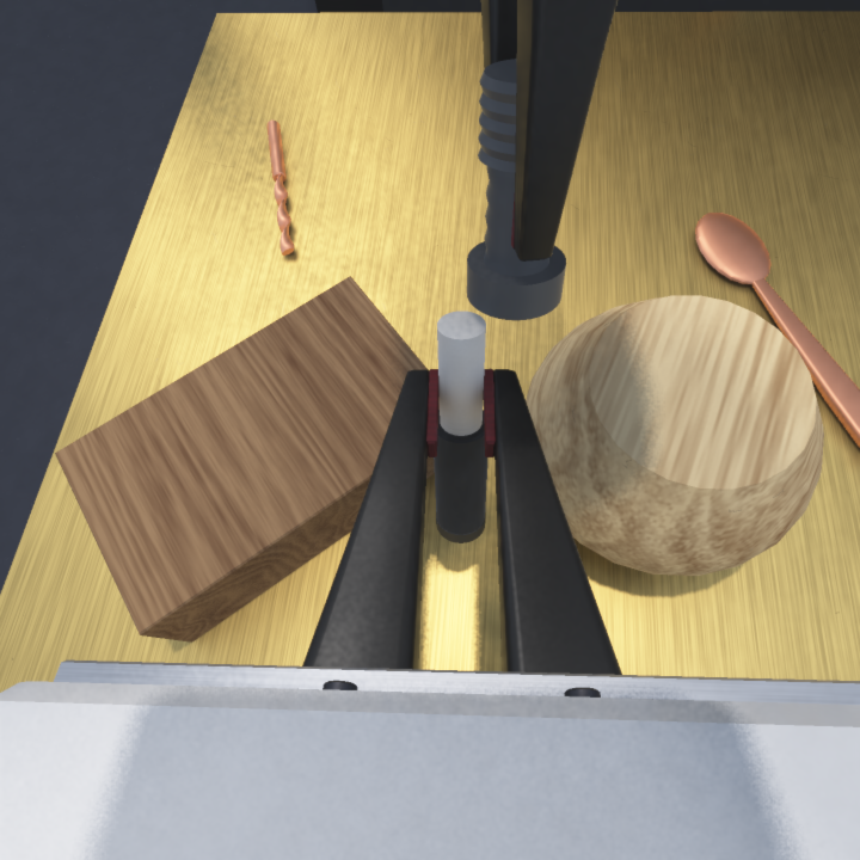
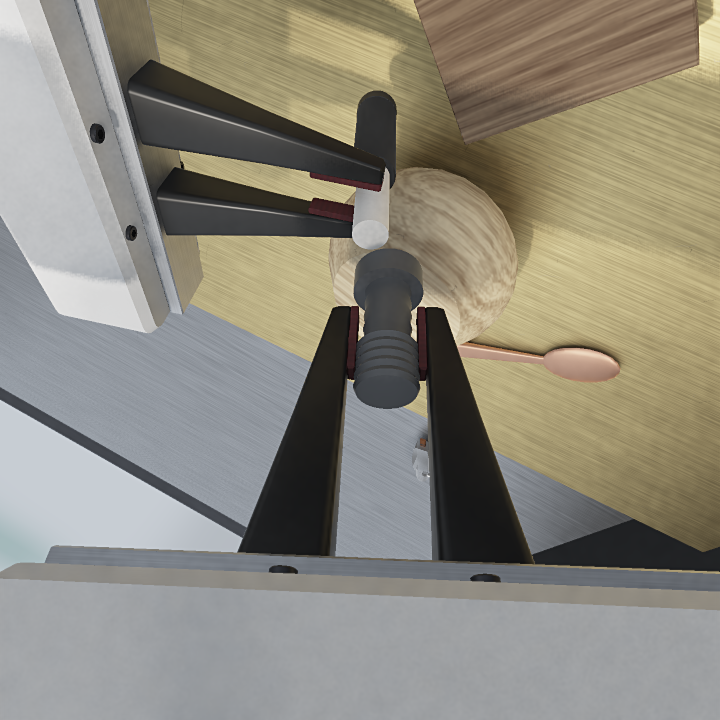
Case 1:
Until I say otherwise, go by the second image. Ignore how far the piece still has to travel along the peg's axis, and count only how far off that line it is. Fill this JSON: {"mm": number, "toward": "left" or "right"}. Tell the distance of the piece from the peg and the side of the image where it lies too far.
{"mm": 6, "toward": "right"}
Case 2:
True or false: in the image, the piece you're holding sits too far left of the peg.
False
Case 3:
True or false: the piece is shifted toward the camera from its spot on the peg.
False
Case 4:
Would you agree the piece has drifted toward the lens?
No
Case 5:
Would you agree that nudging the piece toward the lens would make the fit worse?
No
